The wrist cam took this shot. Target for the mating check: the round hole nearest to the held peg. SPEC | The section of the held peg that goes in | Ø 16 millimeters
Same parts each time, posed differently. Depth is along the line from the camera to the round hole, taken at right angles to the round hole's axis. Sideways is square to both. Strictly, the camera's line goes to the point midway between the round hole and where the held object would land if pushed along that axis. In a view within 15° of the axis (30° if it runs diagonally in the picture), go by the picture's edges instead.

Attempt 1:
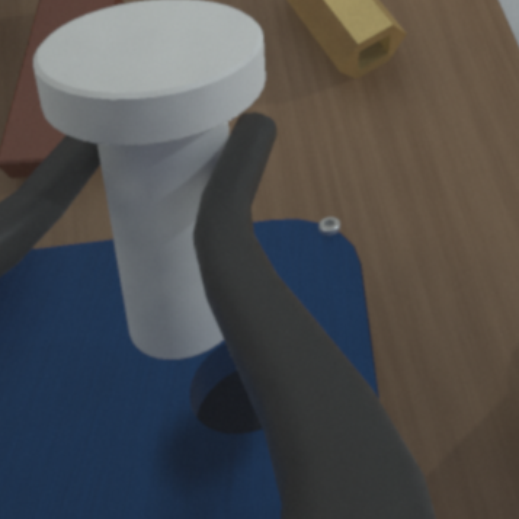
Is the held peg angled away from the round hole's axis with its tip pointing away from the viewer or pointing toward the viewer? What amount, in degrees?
4° away
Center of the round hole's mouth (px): [251, 378]
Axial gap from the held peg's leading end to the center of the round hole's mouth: 13.1 mm

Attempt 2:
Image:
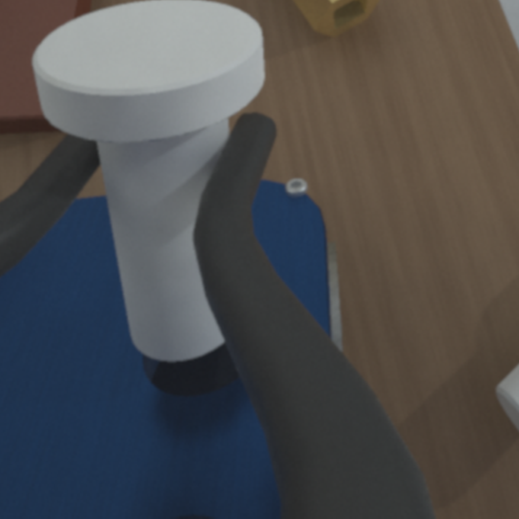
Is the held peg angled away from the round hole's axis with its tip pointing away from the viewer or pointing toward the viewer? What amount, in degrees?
1° toward
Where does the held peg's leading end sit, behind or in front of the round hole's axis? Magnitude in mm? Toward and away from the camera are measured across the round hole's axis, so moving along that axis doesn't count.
1.9 mm in front
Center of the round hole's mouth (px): [205, 341]
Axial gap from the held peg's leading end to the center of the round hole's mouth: 7.8 mm

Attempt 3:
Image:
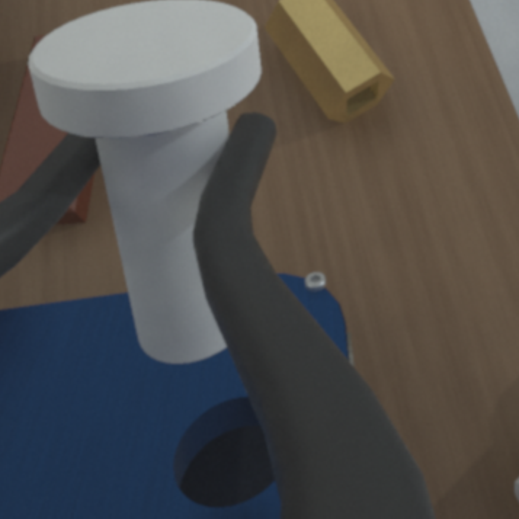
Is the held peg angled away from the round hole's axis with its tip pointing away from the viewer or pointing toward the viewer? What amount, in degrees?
0°
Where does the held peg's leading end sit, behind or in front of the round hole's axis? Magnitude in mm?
2.1 mm behind
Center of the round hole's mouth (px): [234, 447]
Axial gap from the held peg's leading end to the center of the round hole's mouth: 25.6 mm

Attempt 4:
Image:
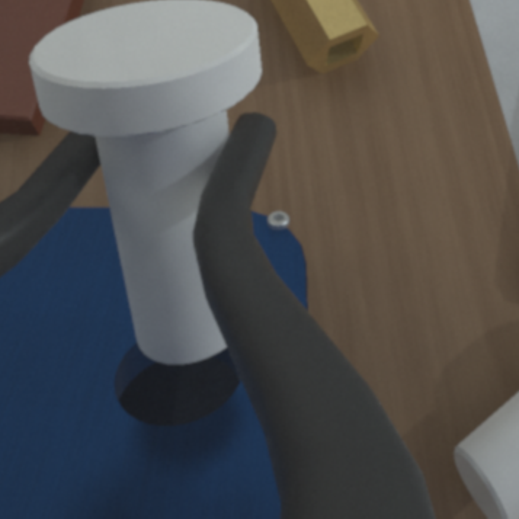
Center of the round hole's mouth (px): [181, 369]
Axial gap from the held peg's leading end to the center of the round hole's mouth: 9.7 mm

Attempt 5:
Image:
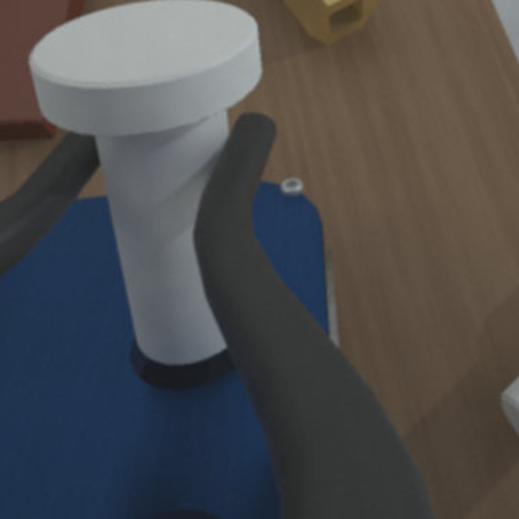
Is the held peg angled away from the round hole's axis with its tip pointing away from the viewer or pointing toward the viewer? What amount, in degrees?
0°
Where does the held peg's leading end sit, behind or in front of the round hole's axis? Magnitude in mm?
0.0 mm
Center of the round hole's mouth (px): [197, 335]
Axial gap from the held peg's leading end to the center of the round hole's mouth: 2.6 mm

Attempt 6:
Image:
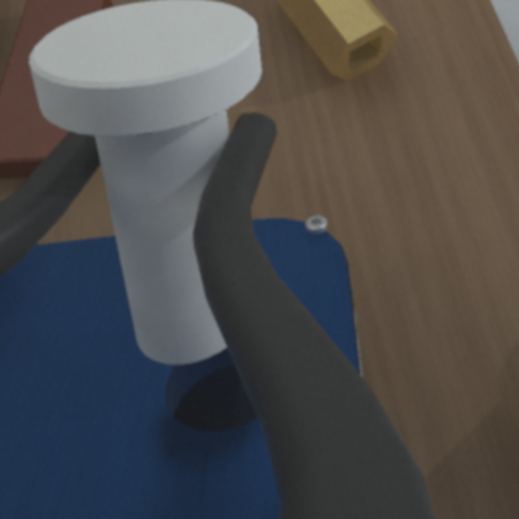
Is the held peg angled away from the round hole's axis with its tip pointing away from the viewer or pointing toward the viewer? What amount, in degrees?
2° away
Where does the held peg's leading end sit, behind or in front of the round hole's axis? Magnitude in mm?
2.4 mm behind
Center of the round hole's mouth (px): [230, 375]
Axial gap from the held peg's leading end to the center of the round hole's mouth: 9.4 mm

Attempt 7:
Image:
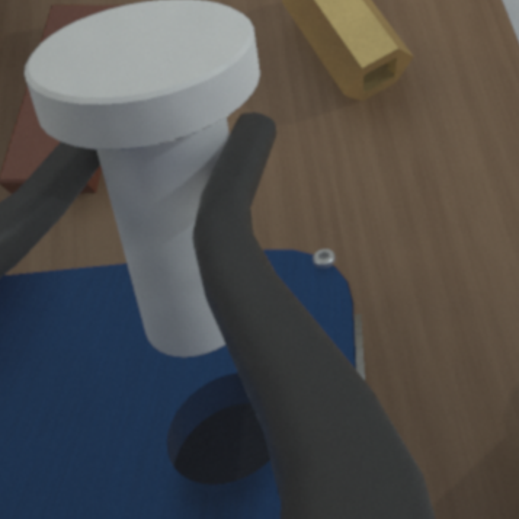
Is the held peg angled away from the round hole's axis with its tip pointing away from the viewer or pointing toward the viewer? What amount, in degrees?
3° away
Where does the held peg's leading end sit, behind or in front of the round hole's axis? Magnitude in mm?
6.0 mm behind
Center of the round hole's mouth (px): [231, 423]
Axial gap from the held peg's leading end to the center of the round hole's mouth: 17.1 mm

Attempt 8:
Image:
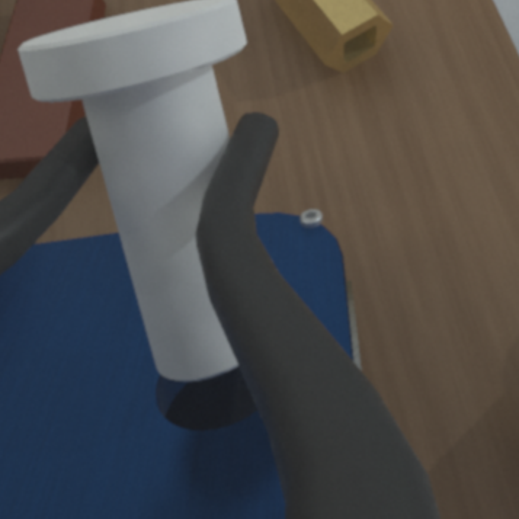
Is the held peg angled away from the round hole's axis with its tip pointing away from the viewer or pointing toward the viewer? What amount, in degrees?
14° toward
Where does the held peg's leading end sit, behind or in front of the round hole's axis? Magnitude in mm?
4.6 mm in front
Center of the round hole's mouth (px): [222, 373]
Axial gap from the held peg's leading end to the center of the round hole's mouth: 9.7 mm
